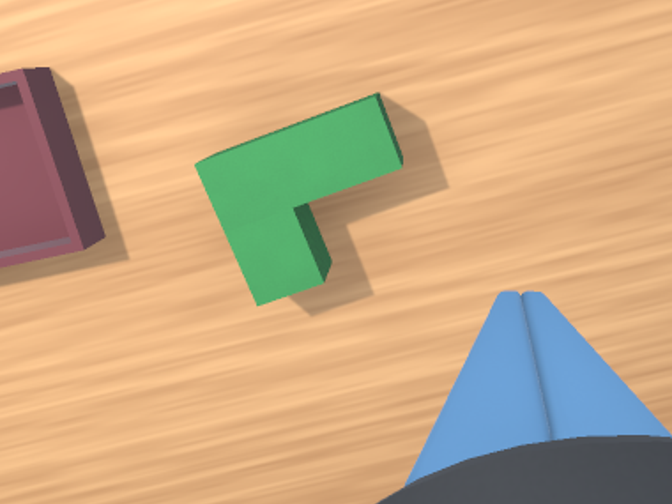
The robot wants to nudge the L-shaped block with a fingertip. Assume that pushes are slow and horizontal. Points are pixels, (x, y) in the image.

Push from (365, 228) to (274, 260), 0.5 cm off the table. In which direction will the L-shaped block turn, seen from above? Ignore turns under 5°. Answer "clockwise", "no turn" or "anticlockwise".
clockwise
